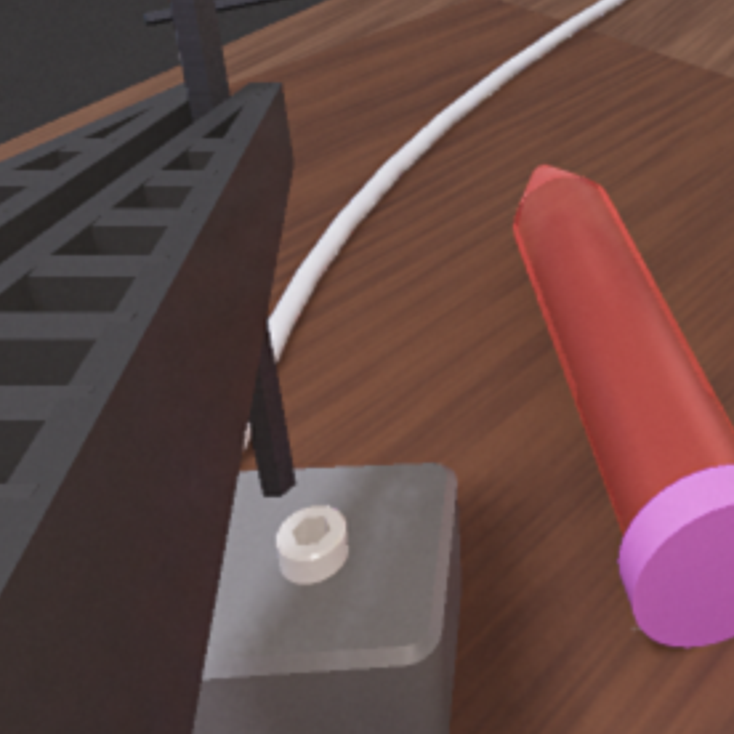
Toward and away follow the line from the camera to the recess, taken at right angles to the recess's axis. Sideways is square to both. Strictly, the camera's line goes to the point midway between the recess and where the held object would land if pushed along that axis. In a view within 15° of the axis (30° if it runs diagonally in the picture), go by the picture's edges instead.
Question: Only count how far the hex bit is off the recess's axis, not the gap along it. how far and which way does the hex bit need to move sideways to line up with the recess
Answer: 3.2 mm right

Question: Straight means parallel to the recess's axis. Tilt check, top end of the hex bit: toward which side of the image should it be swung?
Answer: Right

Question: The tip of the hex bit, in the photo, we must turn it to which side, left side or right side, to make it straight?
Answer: left

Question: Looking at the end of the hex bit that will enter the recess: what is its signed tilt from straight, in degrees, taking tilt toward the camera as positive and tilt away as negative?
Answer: 2°

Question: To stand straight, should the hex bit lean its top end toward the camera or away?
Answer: toward
